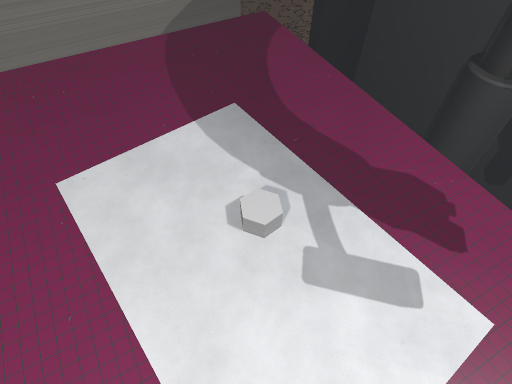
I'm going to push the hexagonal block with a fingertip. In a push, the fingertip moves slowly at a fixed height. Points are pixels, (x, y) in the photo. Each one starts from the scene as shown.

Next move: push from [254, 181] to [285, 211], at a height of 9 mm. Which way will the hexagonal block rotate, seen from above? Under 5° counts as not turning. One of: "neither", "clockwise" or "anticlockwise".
clockwise

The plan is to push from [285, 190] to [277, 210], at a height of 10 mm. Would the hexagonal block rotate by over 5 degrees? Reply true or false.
true

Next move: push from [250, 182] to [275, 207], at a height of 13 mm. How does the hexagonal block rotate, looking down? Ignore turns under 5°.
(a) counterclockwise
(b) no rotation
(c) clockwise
c

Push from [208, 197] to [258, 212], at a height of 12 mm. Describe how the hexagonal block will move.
It slides along with almost no turn.
